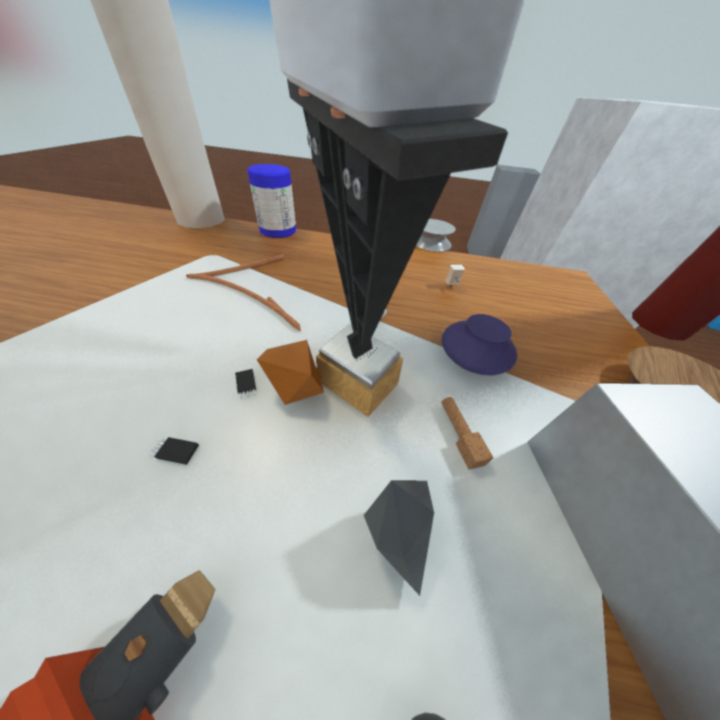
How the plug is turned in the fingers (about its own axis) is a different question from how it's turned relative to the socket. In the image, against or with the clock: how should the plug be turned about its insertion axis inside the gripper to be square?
with the clock
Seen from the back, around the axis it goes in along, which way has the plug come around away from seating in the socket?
Clockwise
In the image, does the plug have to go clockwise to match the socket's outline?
No.
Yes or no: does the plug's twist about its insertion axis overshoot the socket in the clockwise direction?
Yes
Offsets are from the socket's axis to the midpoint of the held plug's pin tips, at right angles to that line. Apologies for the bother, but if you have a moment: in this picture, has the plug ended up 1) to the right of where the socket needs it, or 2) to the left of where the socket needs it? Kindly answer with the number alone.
2
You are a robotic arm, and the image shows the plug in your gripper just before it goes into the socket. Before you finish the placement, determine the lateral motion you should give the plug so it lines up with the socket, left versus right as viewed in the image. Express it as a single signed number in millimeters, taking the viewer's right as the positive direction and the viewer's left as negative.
+6.1 mm
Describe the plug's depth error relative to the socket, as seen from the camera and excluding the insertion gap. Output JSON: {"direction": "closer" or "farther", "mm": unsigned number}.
{"direction": "closer", "mm": 12.8}
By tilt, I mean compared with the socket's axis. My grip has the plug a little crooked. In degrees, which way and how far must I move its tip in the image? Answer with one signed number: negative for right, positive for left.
8°
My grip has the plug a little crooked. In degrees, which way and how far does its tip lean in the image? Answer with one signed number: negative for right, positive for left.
-8°
